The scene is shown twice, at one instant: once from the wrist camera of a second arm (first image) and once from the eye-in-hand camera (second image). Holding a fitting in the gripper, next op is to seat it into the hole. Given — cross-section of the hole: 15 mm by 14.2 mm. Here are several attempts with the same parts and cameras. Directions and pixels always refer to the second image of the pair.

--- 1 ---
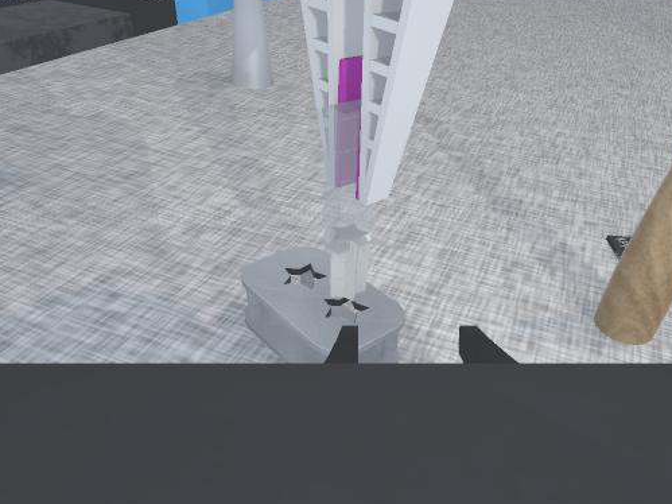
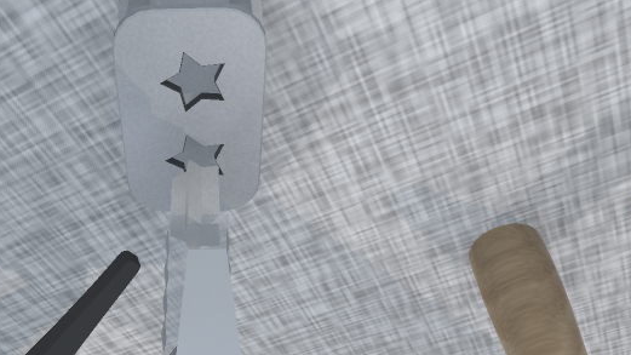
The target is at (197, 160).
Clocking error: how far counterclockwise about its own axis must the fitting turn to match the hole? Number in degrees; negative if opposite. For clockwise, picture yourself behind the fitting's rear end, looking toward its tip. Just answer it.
0
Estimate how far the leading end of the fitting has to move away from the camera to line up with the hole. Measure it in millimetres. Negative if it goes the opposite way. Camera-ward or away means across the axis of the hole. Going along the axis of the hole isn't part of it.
0
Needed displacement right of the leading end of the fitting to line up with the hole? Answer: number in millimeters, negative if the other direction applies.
0
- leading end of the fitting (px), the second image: (197, 177)
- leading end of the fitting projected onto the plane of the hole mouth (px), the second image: (197, 160)

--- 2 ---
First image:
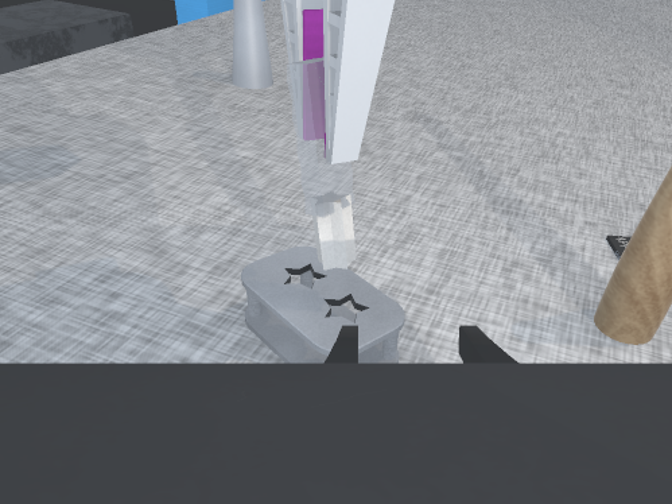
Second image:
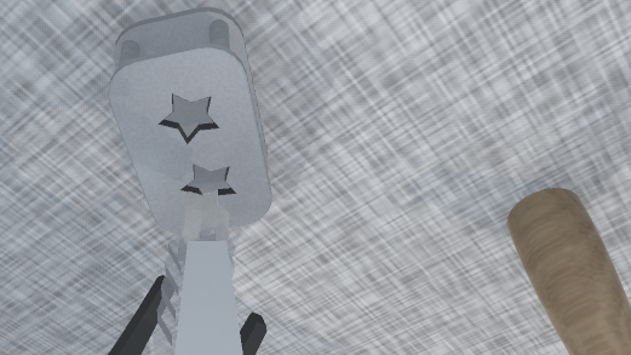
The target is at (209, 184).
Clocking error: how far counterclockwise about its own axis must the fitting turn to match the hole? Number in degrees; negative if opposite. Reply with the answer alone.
-11
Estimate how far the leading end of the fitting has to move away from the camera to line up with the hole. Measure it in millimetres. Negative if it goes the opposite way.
5
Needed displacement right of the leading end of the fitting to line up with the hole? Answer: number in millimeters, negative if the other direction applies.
1
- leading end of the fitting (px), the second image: (205, 207)
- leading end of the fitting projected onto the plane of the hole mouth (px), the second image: (204, 171)

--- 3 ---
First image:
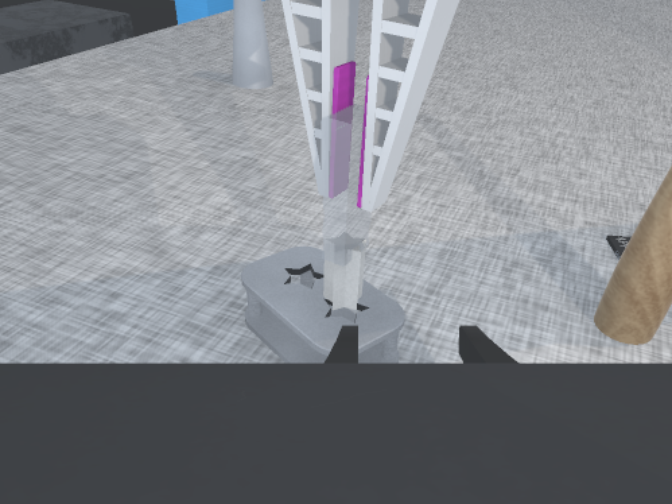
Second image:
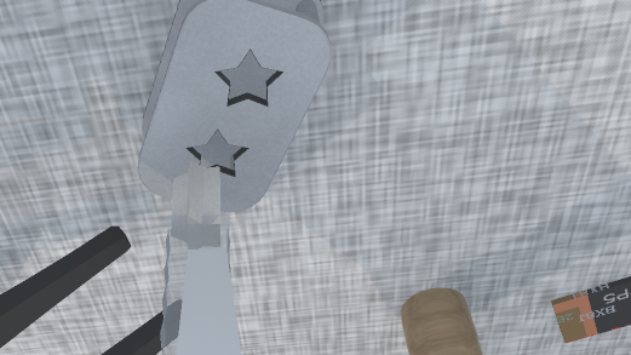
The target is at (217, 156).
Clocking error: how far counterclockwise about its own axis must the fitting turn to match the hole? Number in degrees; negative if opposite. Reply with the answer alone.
-19
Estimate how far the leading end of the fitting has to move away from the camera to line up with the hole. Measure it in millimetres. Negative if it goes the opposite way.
-2
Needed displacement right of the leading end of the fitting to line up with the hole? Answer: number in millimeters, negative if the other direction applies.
4
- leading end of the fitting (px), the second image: (199, 178)
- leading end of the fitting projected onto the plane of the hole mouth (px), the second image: (199, 162)

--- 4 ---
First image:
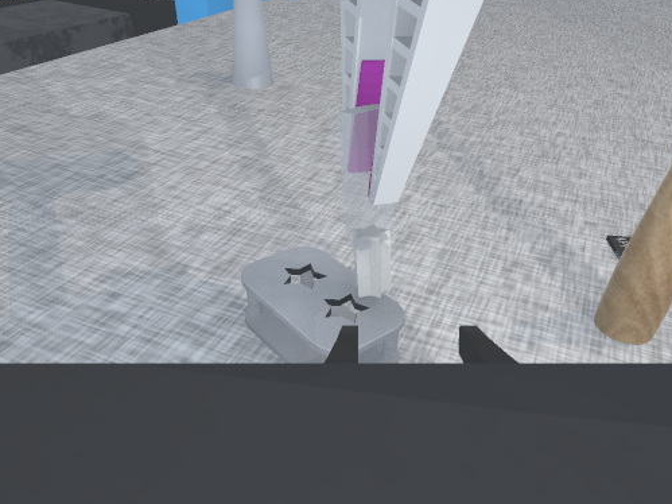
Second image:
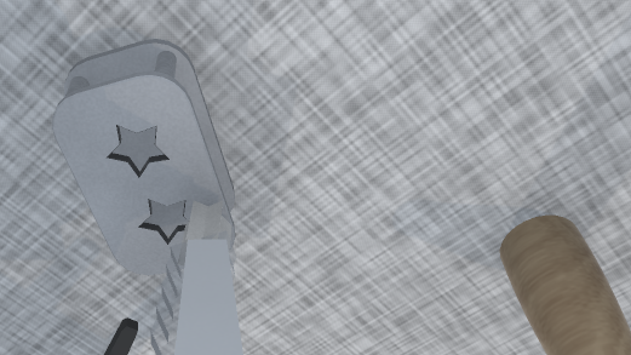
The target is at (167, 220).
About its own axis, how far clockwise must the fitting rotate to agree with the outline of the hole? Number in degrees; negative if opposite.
3
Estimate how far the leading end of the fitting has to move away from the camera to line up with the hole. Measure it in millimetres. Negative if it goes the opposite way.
3
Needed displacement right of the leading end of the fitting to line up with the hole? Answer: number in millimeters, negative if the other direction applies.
-11
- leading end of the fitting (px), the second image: (208, 217)
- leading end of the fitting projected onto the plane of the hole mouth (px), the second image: (208, 212)

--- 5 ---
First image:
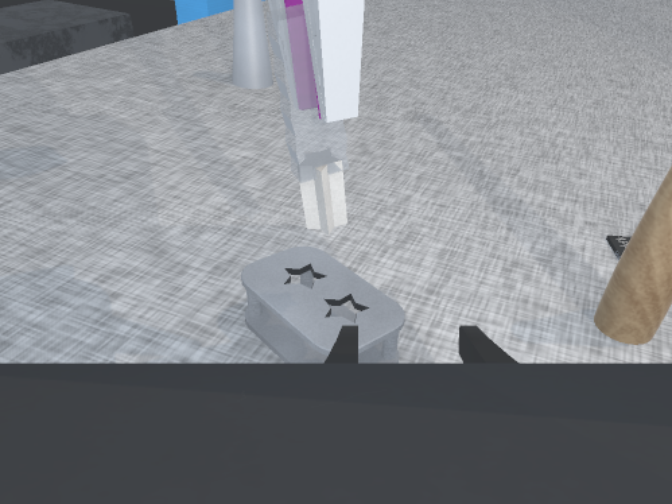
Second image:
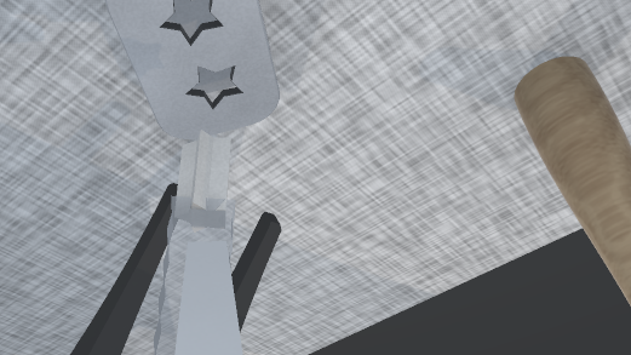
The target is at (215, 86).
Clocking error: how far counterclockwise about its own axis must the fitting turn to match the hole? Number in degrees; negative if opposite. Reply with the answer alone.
15
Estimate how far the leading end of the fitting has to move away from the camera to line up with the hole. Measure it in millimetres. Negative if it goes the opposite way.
7
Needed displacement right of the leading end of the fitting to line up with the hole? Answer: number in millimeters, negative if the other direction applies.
3
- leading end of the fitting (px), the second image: (209, 146)
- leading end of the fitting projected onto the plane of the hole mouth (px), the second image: (198, 66)

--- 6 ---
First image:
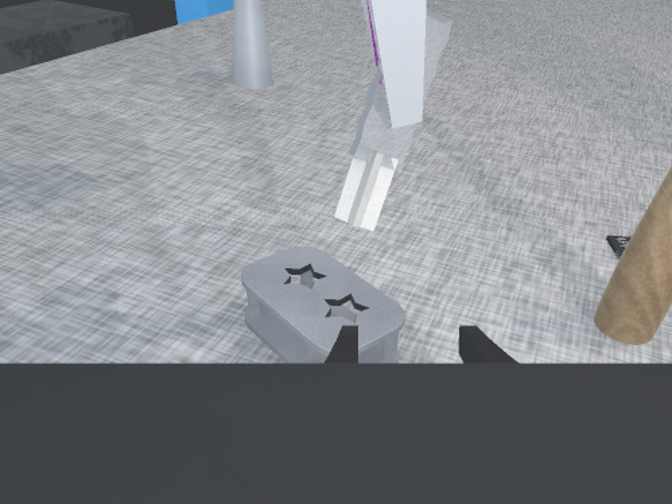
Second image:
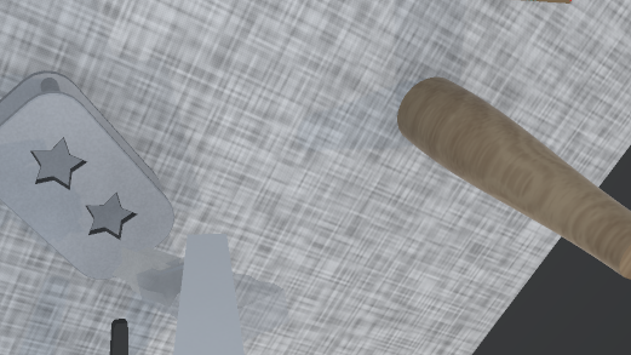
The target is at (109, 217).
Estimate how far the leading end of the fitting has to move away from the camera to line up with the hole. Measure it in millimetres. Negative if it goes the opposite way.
1
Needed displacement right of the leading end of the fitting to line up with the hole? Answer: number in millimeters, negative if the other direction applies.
-2
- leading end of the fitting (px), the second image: (133, 266)
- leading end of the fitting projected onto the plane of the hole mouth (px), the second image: (114, 213)
